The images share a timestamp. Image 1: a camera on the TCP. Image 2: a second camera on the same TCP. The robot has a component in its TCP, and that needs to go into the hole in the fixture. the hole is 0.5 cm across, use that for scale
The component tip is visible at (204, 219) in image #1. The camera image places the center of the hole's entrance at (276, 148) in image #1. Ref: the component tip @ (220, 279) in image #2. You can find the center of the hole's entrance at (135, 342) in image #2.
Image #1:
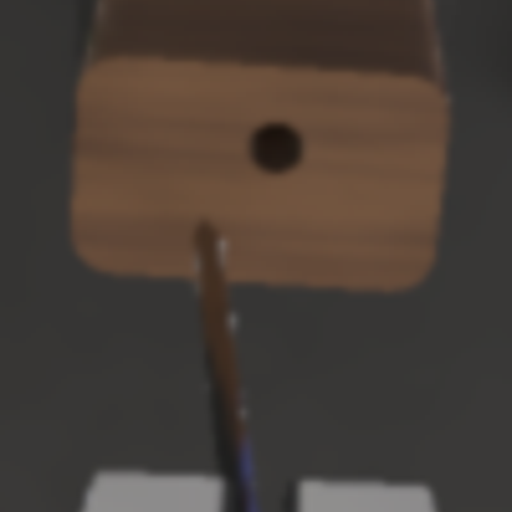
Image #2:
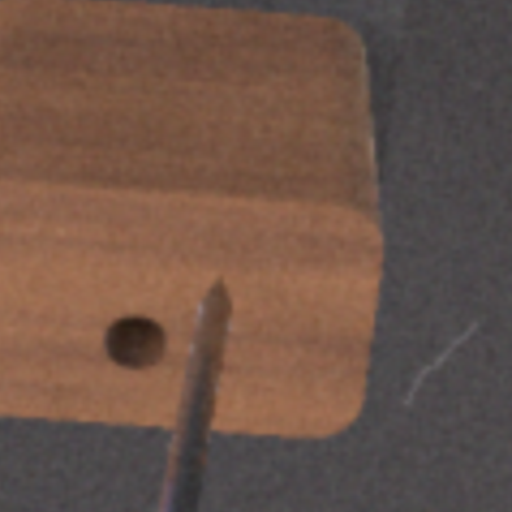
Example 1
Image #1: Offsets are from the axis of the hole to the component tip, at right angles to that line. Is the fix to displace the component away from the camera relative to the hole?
No

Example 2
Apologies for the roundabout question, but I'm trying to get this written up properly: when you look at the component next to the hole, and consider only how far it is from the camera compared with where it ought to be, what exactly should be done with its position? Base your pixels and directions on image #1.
Move it closer to the camera

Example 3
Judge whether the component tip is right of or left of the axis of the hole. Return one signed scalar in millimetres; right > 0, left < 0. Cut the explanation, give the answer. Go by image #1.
-6.0

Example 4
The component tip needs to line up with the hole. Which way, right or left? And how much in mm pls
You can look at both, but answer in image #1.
6.0 mm right

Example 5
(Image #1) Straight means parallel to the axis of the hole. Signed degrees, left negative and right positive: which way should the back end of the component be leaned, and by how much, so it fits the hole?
-6°
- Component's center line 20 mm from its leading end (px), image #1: (218, 334)
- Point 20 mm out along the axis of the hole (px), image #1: (274, 256)
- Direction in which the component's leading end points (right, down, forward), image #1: [-0.09, -0.37, 0.93]
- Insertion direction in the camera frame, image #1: [0.00, -0.37, 0.93]
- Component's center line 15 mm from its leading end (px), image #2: (198, 398)
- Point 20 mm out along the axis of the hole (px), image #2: (125, 510)
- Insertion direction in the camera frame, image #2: [0.03, -0.49, 0.87]
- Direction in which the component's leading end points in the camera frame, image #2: [0.13, -0.49, 0.86]
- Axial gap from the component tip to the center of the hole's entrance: 1.0 mm
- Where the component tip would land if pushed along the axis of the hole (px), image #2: (221, 271)
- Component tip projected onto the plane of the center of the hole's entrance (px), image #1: (204, 214)
